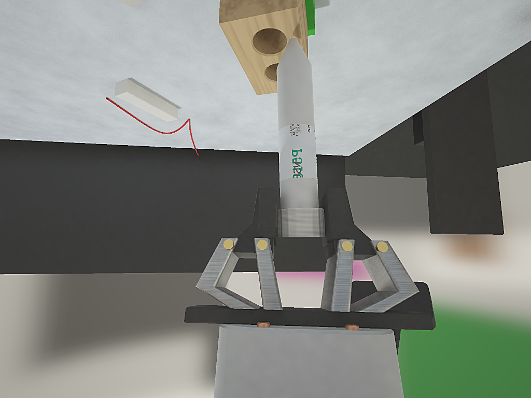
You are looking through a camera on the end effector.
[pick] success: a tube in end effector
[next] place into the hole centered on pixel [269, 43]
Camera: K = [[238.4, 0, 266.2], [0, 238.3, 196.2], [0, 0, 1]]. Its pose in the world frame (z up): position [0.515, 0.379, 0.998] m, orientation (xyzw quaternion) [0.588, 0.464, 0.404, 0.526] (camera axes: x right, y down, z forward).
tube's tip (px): [292, 41]
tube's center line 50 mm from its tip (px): [296, 121]
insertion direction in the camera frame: [0.01, -0.99, 0.12]
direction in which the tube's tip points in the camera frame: [-0.02, -0.99, 0.15]
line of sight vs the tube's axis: 49°
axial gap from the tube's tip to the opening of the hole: 4.4 mm
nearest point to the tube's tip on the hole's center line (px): [269, 49]
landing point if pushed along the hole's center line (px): [292, 34]
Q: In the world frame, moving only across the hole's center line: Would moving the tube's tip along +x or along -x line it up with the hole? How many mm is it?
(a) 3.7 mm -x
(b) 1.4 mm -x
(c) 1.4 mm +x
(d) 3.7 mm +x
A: d
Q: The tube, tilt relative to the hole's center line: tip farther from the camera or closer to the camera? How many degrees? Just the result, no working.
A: farther, 1°
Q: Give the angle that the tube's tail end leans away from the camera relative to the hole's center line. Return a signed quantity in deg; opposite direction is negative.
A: -1
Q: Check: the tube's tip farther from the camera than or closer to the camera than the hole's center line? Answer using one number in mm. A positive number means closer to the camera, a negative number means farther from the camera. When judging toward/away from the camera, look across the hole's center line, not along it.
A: 6.4
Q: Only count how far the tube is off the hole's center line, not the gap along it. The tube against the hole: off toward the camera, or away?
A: toward the camera
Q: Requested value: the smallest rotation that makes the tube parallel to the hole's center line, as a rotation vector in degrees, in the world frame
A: [2, 1, 0]
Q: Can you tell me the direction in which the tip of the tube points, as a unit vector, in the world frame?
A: [0.02, -0.04, -1.00]
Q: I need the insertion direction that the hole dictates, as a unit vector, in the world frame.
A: [0.00, 0.00, -1.00]
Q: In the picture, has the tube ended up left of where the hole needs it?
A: No
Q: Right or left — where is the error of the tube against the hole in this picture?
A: Right
